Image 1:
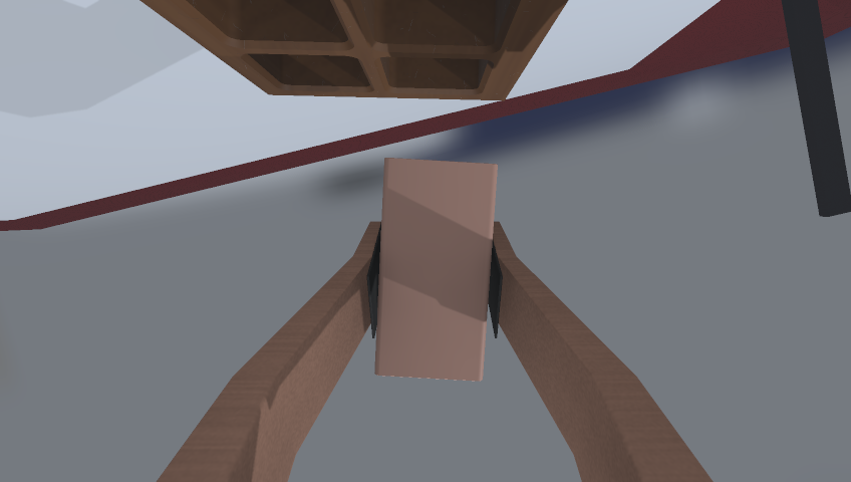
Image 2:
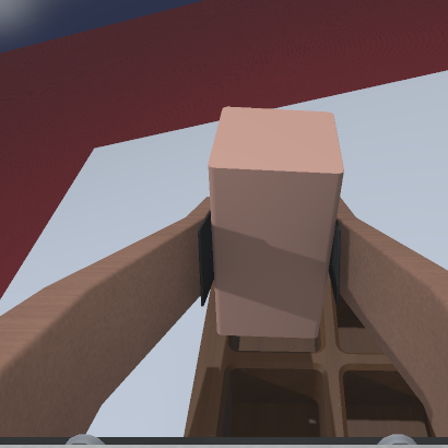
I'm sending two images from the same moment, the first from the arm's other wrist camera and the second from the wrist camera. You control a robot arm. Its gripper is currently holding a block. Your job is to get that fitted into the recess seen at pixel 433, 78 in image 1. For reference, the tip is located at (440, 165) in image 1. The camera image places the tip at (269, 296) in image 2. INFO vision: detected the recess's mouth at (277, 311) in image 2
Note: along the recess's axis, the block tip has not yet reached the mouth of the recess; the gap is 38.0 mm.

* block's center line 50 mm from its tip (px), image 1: (432, 301)
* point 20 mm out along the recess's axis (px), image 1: (432, 128)
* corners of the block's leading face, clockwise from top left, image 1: (383, 157), (498, 163), (484, 172), (394, 167)
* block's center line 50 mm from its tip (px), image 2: (274, 195)
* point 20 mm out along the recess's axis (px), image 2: (278, 283)
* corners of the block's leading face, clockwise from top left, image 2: (227, 261), (313, 264), (318, 338), (216, 335)
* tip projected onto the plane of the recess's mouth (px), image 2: (269, 352)
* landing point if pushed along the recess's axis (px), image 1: (442, 58)
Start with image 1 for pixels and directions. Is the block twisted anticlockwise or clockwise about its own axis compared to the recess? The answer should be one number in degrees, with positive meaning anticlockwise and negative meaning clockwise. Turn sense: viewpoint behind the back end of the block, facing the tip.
0.4
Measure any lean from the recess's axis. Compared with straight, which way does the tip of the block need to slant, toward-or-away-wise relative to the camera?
Away from the camera
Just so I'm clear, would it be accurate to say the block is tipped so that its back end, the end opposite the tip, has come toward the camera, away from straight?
No
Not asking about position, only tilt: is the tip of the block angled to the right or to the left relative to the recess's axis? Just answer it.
right
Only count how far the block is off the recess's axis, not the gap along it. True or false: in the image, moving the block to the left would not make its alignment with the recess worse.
True
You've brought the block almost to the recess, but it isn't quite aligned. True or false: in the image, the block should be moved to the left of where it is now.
True
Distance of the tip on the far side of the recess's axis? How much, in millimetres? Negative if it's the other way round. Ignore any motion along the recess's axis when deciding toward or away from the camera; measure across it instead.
-22
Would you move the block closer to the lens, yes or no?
No
